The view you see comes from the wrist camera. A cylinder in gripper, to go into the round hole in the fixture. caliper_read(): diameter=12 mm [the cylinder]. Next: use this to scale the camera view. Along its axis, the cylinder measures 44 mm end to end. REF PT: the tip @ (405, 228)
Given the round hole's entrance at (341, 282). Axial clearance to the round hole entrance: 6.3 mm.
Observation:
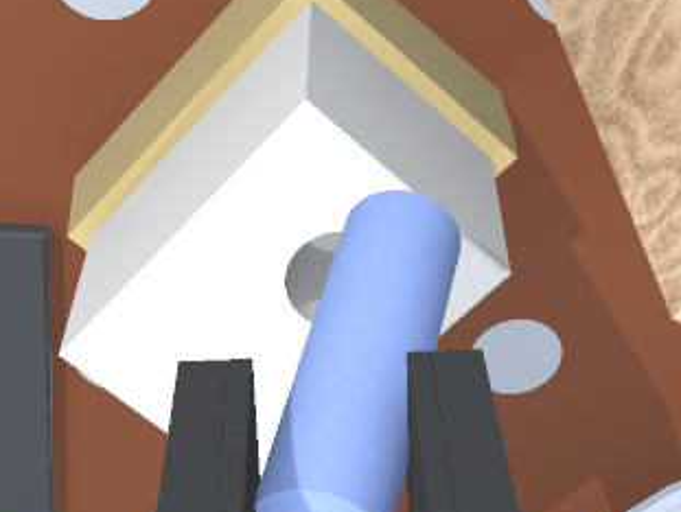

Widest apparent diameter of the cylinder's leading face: 86 px
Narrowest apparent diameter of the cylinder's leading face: 67 px
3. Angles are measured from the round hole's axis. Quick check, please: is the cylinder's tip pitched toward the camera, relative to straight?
Yes
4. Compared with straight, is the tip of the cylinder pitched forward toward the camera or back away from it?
The tip is pitched forward toward the camera.
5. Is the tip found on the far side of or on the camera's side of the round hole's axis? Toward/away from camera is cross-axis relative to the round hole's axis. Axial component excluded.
Camera's side
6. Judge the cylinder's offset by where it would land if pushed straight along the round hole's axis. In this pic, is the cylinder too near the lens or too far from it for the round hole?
Too near
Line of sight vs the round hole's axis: 30°
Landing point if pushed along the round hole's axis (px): (403, 200)
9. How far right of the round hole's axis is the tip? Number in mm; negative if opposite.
7
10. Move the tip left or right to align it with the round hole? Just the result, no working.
Left
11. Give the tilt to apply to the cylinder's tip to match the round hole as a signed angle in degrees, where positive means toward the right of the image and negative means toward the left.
-12°
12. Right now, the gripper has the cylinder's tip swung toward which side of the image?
Right
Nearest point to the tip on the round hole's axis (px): (341, 311)
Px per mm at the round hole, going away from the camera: 8.0
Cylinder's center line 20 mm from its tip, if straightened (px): (411, 331)
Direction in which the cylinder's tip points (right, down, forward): [0.25, -0.71, 0.66]
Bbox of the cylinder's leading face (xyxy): [362, 193, 447, 262]
